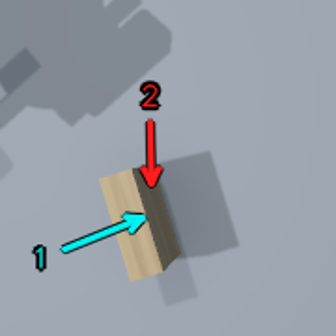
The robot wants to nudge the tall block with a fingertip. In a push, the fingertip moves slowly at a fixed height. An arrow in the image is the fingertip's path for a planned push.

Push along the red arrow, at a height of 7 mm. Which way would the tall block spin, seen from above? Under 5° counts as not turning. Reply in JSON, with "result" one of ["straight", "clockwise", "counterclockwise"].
{"result": "straight"}
